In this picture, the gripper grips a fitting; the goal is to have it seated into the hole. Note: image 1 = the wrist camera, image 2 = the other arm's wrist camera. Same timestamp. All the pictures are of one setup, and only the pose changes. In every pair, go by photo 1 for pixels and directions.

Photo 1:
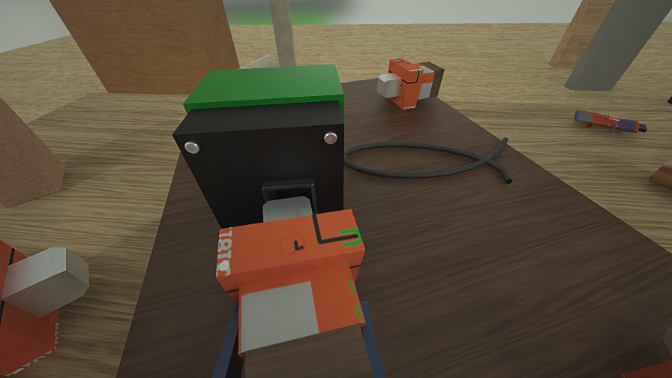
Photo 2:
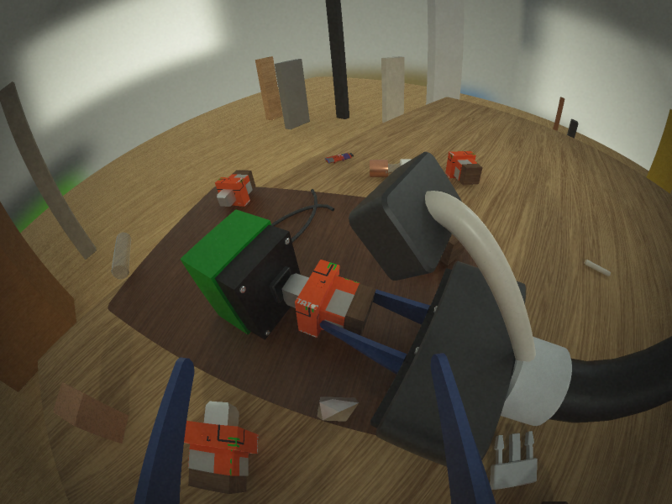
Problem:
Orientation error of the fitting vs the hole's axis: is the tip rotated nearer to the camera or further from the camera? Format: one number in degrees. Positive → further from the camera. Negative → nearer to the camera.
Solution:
-5

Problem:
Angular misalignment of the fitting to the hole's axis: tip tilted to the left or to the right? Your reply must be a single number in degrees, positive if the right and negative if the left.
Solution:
-9

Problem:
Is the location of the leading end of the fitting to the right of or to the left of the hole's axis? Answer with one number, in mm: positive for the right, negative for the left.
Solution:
-2

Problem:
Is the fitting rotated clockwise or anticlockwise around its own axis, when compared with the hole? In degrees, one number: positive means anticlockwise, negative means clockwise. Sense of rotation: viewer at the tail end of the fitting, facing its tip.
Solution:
-4

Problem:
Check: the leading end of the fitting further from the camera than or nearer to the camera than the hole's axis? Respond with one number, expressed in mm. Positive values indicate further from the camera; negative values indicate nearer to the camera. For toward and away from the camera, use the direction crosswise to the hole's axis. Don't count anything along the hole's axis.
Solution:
-2

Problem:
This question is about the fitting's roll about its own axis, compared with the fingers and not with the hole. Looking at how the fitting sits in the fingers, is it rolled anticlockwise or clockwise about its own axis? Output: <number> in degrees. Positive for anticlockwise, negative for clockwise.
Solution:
-4
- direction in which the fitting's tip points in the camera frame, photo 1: [-0.22, -0.73, 0.64]

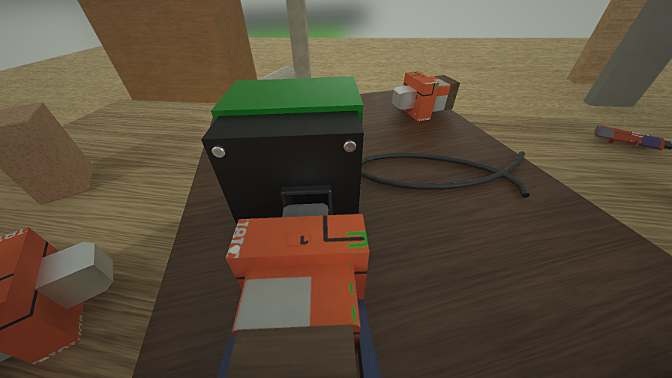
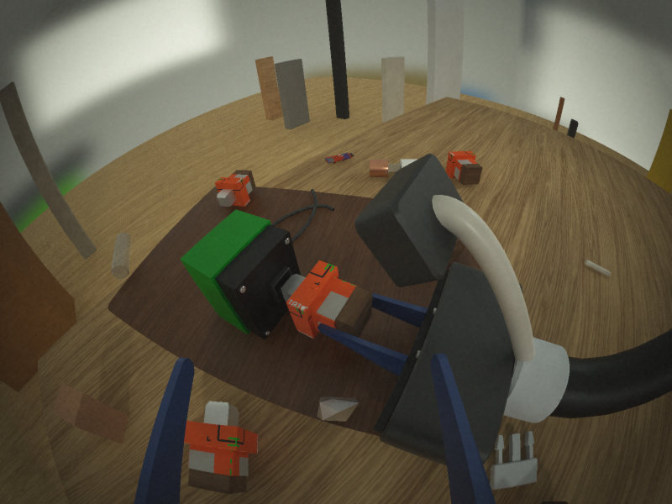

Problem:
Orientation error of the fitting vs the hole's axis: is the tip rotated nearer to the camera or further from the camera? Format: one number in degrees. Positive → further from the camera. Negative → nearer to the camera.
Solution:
0

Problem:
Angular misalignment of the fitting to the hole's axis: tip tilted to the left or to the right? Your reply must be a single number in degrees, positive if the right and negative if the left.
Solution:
0

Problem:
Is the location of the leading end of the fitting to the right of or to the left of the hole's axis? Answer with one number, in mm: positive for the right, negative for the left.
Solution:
0

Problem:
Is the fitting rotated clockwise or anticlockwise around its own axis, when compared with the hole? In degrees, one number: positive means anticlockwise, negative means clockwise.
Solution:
0

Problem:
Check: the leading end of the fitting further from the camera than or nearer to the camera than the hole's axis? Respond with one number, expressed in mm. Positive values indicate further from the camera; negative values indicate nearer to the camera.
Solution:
0

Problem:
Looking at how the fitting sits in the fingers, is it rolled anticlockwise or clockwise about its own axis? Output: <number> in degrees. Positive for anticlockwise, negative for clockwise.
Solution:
0
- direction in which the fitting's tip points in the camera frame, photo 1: [-0.03, -0.65, 0.76]

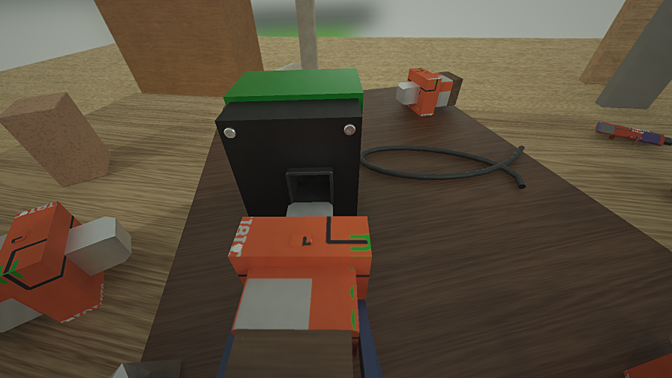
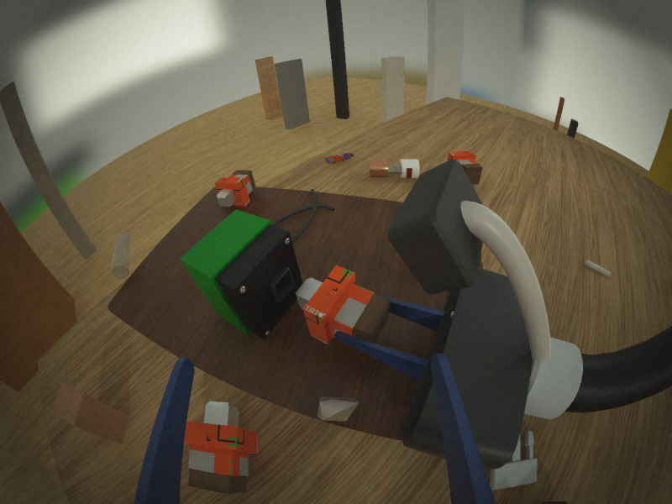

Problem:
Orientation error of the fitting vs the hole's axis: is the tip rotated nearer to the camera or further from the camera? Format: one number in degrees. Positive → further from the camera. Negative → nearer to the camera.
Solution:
-2

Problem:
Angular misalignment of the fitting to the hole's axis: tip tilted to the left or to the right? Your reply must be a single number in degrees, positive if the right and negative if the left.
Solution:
1

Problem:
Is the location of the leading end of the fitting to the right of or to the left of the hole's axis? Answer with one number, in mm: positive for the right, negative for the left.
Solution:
2

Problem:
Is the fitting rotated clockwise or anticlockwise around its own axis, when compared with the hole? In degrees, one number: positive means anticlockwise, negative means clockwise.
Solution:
0

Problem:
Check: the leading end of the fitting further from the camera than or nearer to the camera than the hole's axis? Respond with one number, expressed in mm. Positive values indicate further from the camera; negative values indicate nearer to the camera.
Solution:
-1

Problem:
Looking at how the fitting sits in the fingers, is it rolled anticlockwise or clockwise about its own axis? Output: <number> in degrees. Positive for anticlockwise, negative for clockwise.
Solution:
0
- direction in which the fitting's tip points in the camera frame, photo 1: [0.02, -0.67, 0.74]

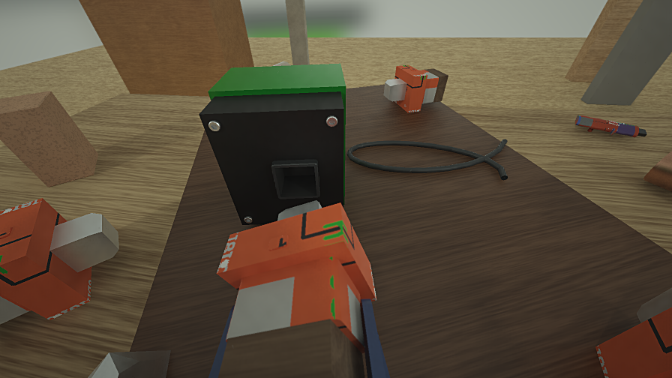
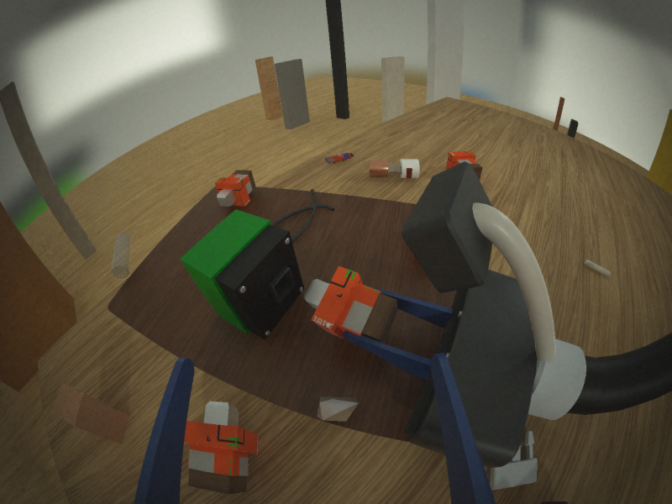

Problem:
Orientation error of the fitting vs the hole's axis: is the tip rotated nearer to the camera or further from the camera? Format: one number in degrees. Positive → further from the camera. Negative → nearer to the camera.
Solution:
0

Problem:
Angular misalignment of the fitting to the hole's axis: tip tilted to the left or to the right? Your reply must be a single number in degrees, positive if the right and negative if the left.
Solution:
0

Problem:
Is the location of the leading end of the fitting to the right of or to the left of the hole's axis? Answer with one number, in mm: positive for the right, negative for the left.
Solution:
7

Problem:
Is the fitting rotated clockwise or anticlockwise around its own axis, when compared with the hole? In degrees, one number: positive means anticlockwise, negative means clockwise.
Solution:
19

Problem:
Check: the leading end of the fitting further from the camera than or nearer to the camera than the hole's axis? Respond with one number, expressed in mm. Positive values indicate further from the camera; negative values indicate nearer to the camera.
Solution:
2

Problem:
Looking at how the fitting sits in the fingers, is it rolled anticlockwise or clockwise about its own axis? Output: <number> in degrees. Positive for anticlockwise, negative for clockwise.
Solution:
19
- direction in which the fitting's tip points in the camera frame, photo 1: [-0.03, -0.65, 0.76]

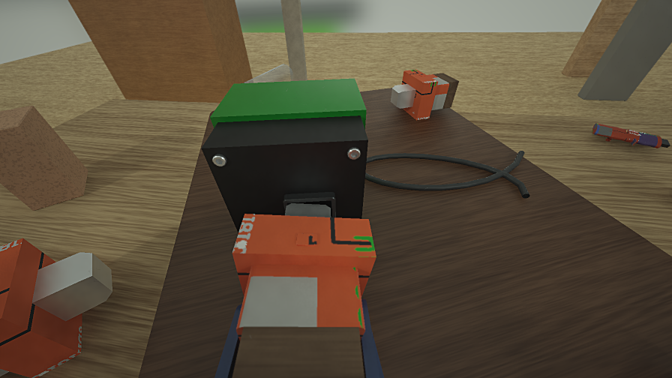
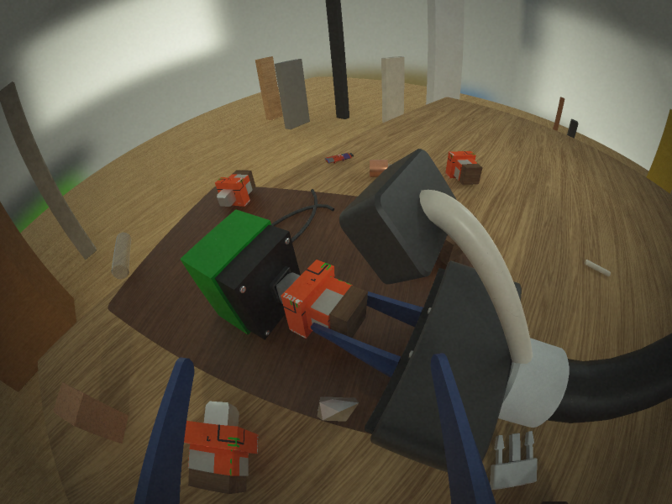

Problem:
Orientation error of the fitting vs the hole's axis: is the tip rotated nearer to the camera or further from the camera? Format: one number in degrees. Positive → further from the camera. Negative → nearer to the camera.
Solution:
1

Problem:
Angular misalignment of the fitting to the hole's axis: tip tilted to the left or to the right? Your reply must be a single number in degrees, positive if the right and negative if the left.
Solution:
1

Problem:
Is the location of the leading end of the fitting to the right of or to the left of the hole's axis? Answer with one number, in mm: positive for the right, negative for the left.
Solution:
-1

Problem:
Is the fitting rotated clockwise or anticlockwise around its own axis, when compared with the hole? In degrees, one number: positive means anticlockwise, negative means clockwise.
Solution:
-7

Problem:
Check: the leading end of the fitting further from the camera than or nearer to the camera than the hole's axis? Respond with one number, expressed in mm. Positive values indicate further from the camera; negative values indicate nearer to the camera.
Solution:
-1

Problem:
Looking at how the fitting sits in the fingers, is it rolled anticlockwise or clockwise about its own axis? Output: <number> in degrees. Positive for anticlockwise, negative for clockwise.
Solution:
-7
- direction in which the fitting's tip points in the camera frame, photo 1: [-0.03, -0.65, 0.76]
